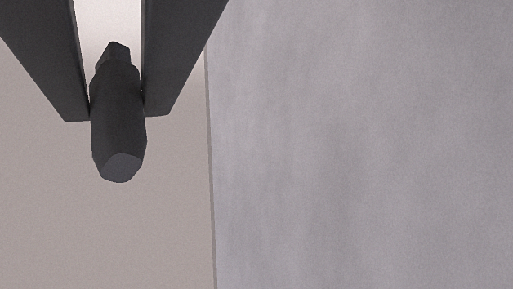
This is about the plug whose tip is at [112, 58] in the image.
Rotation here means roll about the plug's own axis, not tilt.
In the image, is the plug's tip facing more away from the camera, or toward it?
Away
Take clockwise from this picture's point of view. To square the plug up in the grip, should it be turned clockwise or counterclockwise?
Counterclockwise
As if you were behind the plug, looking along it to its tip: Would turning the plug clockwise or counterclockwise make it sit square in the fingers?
Counterclockwise
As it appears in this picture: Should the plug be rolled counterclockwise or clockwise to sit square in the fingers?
Counterclockwise
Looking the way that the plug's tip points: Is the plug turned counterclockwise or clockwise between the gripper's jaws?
Clockwise
